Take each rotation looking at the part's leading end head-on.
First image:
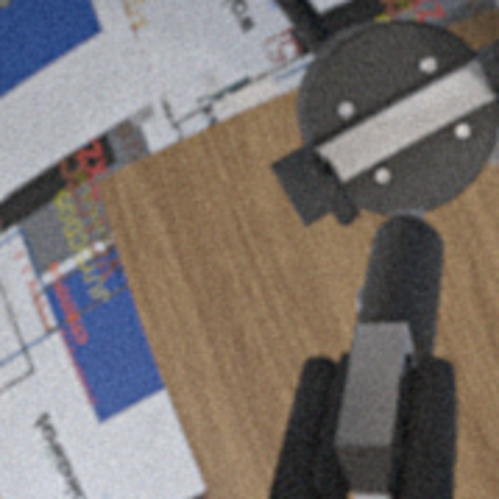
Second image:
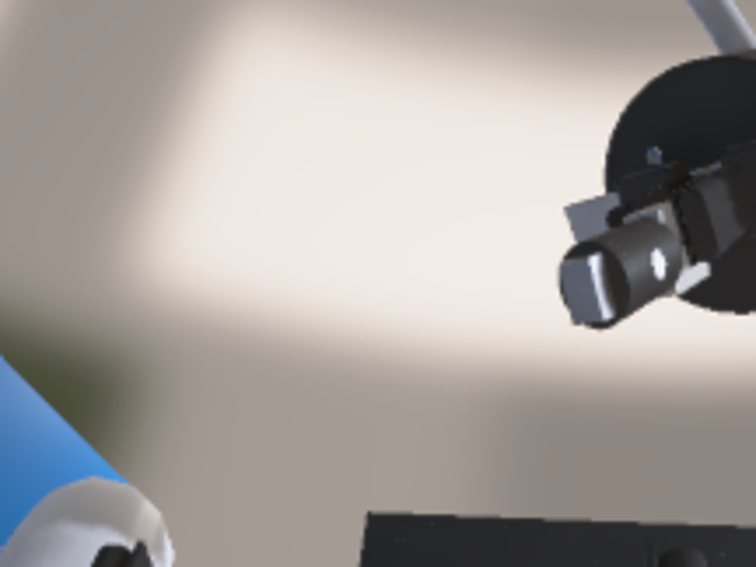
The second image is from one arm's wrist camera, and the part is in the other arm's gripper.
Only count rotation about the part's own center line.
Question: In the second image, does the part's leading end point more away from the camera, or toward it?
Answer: Toward
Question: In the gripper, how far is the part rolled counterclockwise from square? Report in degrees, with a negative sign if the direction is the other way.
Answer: -3
